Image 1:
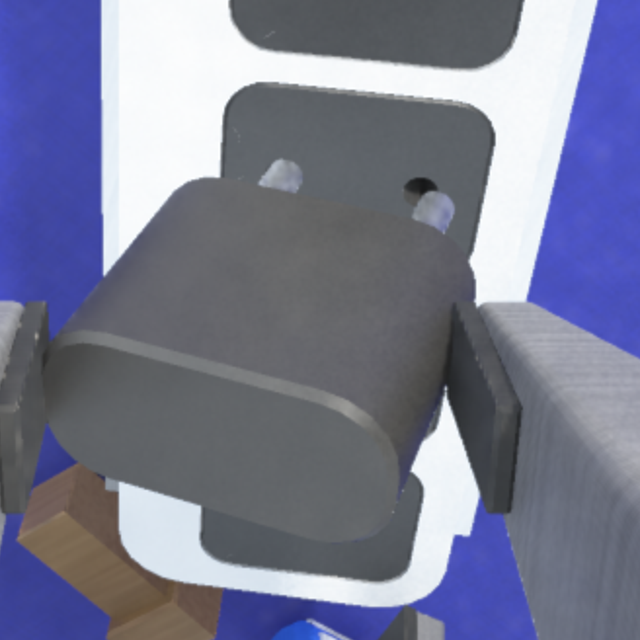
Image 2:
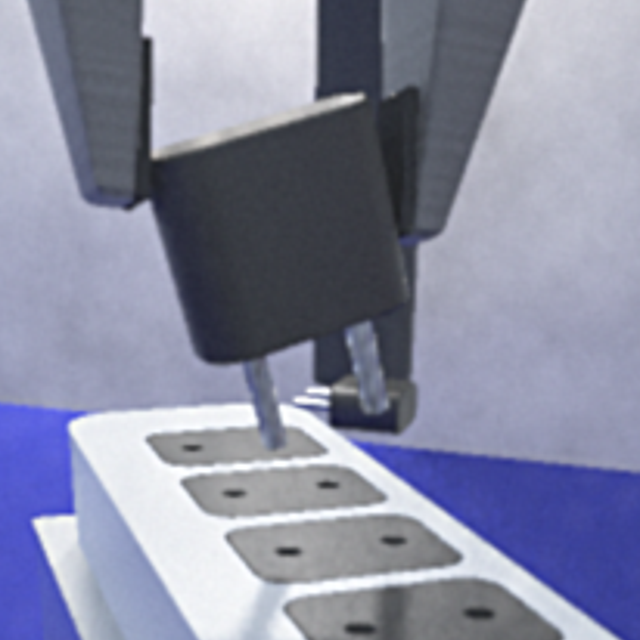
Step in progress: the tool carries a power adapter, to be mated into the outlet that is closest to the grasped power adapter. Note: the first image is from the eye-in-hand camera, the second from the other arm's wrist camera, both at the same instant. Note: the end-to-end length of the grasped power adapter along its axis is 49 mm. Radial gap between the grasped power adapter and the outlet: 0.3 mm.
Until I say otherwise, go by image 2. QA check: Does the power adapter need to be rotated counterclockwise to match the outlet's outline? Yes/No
No
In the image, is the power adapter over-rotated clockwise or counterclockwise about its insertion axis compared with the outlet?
counterclockwise
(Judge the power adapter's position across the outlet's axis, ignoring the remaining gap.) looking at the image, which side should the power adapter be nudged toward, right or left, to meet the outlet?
right
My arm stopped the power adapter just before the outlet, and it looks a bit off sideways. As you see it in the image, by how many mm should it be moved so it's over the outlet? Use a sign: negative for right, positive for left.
-2.9 mm
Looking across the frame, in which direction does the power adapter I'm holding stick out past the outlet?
To the left.
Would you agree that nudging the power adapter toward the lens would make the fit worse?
No
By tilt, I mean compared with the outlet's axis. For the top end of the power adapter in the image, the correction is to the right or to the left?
right
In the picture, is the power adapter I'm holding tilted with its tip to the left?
No
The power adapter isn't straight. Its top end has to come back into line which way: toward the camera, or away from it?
away
